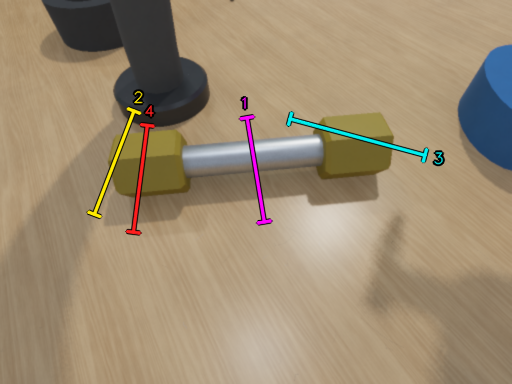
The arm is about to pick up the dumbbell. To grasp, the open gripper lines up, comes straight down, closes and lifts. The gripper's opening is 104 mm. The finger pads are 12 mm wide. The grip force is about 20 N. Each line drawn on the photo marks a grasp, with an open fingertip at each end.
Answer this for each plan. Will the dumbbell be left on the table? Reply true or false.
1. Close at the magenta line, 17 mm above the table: false
